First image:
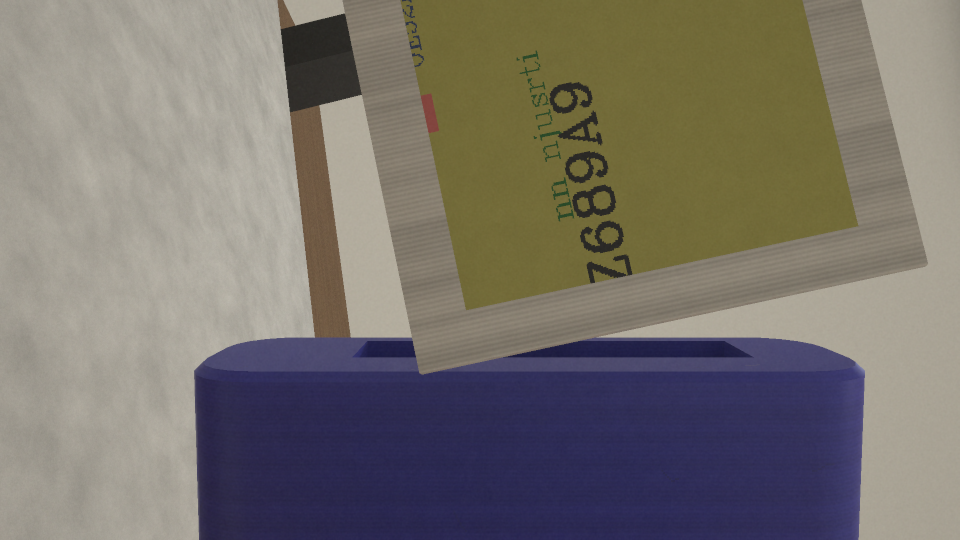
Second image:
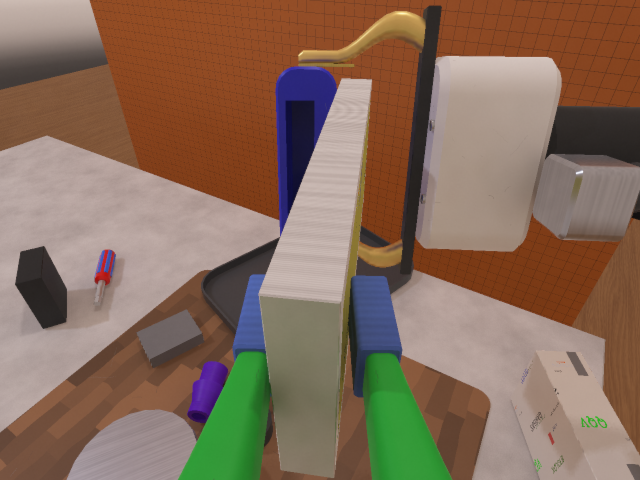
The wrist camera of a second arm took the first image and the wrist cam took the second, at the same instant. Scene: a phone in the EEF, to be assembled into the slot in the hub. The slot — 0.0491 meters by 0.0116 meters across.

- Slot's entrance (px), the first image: [549, 348]
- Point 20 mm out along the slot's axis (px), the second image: [297, 173]
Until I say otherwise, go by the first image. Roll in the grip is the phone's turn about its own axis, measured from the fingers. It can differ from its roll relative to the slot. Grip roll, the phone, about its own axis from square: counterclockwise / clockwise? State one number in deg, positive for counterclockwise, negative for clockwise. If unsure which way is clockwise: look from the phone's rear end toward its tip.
1
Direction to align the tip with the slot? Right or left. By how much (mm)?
13 mm left
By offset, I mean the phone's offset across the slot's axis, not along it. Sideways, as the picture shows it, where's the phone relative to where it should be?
Too far right
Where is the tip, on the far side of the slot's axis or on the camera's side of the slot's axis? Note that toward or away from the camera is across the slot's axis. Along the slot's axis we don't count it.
Camera's side
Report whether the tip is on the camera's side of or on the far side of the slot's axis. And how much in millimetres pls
20 mm to the camera's side
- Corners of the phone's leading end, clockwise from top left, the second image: [341, 78], [372, 79], [363, 197], [338, 195]
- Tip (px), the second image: [353, 142]
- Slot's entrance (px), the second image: [300, 161]
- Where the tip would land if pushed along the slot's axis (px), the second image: [352, 139]
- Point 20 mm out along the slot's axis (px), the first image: [550, 194]
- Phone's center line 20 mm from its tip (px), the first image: [617, 128]
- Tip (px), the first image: [661, 320]
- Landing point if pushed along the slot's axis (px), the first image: [660, 388]
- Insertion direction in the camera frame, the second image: [0.00, -0.40, 0.92]
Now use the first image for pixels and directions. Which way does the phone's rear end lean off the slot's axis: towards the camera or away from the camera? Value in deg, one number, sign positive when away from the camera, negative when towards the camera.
6
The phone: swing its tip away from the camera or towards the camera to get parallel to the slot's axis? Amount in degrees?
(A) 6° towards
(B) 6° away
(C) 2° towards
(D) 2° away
B
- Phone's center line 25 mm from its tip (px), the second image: [348, 169]
